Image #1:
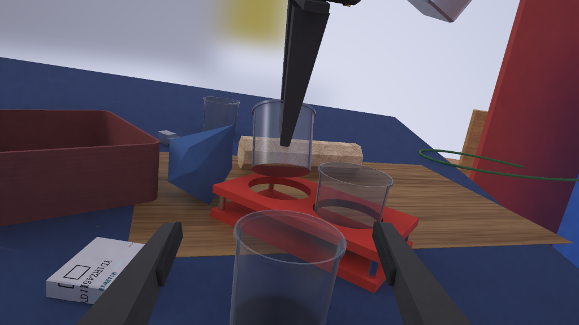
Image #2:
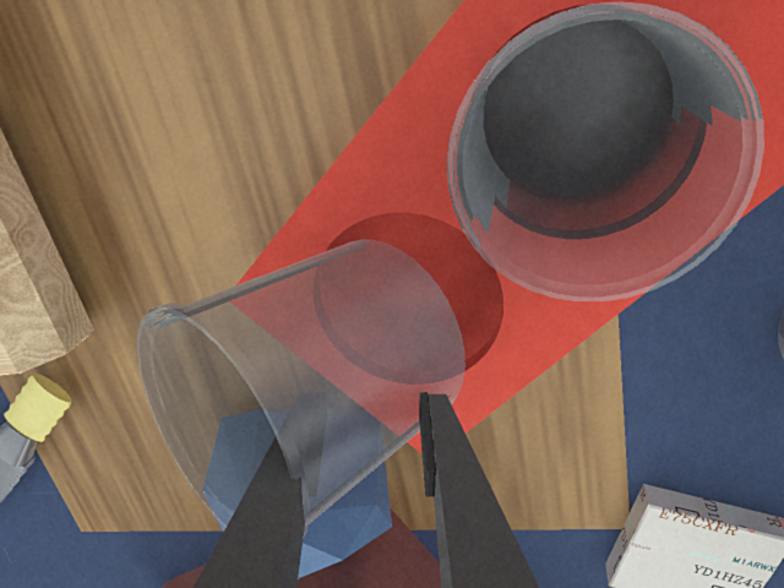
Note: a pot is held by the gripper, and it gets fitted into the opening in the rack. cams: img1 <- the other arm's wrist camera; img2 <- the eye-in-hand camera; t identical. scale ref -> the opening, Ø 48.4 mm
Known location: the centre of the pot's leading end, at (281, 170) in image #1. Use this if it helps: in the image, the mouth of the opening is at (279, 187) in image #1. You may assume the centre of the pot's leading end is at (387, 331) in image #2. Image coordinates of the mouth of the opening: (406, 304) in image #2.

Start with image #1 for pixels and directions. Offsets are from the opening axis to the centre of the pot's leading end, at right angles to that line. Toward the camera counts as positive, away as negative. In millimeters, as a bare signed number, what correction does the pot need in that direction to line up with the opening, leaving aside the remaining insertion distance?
2
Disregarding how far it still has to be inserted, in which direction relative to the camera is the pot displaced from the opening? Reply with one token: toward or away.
away
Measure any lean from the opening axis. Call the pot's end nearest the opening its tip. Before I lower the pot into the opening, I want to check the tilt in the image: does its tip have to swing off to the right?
No
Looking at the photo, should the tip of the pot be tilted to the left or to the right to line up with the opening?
To the left.
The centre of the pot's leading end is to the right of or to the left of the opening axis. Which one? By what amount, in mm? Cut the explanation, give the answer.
left, 1 mm
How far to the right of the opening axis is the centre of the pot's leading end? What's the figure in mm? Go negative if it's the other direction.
-1
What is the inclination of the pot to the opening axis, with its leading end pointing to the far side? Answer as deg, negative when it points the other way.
-31.4
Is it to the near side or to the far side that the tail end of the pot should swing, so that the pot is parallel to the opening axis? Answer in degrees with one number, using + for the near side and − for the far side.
+31.4
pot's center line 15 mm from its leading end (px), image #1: (281, 152)
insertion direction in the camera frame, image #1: [-0.14, 0.95, 0.27]
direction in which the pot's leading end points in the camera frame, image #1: [-0.04, 0.96, -0.26]
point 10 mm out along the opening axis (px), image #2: (399, 323)
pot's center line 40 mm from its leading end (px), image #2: (246, 413)
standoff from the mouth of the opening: 13 mm
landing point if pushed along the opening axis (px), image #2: (397, 305)
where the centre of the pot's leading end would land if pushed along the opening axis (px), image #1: (278, 186)
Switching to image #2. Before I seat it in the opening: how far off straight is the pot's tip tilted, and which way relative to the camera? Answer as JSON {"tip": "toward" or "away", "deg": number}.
{"tip": "toward", "deg": 11.9}
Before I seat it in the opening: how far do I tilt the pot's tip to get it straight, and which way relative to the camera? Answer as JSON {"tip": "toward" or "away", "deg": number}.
{"tip": "away", "deg": 11.9}
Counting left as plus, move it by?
-2 mm
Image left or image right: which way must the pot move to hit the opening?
Image right
